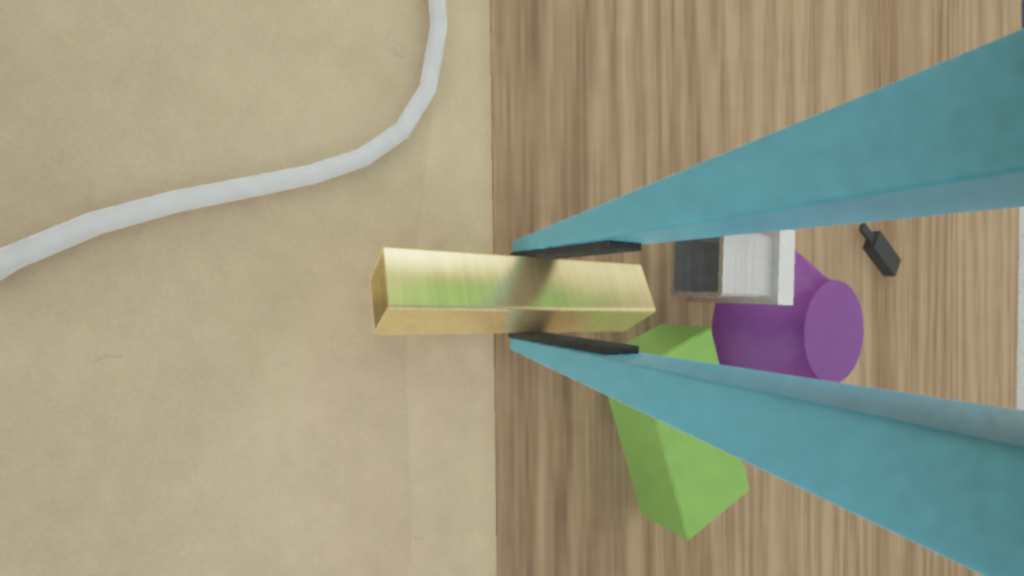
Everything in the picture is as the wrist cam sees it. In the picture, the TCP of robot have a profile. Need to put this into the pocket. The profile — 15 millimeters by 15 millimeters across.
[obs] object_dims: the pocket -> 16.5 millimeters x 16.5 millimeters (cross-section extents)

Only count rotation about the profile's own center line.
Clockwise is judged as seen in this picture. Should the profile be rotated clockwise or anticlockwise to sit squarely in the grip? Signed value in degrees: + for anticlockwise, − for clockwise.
-26.9
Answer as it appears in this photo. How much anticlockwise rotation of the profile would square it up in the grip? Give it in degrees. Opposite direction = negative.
-26.9
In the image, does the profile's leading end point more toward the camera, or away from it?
Away
